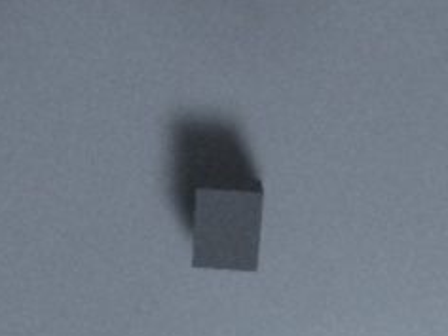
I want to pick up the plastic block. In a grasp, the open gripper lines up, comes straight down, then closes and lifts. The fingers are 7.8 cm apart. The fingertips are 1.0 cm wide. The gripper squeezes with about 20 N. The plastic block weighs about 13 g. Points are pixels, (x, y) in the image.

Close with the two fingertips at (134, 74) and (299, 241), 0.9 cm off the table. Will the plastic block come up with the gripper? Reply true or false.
false
